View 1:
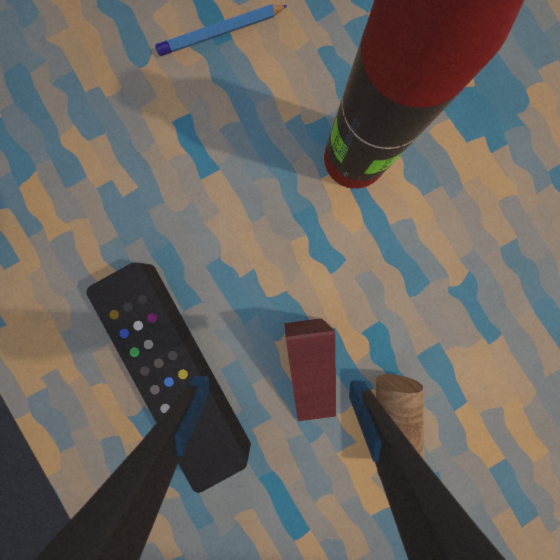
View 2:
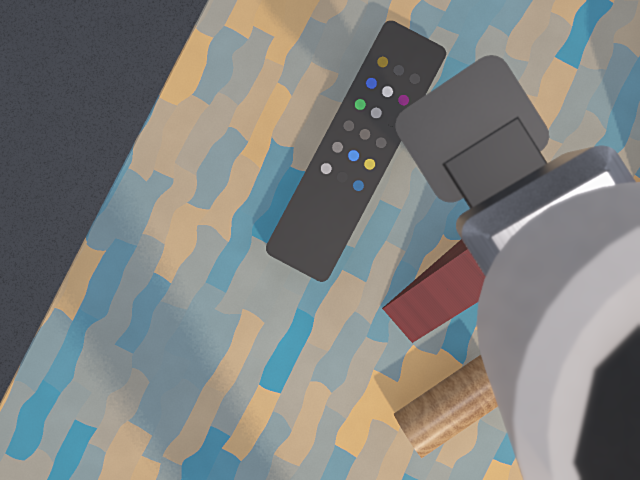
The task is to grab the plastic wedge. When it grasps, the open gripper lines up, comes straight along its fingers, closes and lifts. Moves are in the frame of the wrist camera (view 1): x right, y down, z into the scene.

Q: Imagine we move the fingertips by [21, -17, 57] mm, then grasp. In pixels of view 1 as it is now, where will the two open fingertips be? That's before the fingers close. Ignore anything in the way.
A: [263, 323] and [353, 325]

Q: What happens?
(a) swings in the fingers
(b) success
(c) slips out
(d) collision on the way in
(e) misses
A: b
